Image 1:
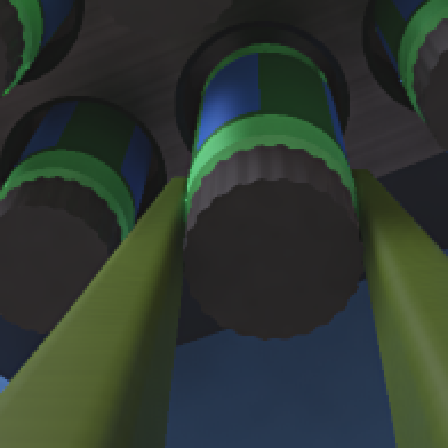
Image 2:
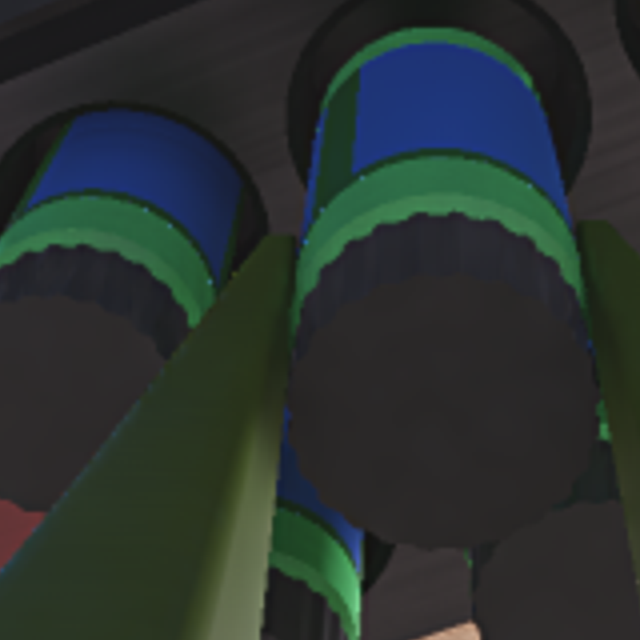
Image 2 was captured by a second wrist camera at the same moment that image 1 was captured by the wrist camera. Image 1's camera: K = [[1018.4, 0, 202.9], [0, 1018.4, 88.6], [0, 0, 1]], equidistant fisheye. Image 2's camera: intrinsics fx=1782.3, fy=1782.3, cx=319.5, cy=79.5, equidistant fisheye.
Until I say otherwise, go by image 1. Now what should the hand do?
It's lined up and straight, so guide it straight in.
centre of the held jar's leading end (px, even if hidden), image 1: (266, 104)
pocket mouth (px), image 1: (262, 106)
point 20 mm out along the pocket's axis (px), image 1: (263, 143)
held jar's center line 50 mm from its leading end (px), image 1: (271, 214)
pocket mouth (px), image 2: (439, 120)
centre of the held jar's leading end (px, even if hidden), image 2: (431, 132)
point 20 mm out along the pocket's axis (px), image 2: (442, 185)
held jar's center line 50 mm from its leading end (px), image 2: (440, 332)
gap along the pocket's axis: 1.4 mm
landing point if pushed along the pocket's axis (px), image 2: (431, 127)
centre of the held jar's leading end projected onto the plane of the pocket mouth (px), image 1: (266, 102)
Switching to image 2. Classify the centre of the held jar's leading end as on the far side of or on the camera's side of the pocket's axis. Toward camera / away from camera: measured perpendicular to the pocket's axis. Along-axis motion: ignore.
far side
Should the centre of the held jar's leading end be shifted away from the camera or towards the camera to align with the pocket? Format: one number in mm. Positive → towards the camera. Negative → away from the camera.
0.8
